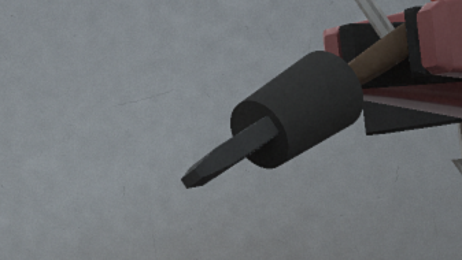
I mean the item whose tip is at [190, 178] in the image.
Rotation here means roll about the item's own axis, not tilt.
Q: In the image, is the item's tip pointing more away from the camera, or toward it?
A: toward
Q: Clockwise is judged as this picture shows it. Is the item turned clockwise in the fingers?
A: no
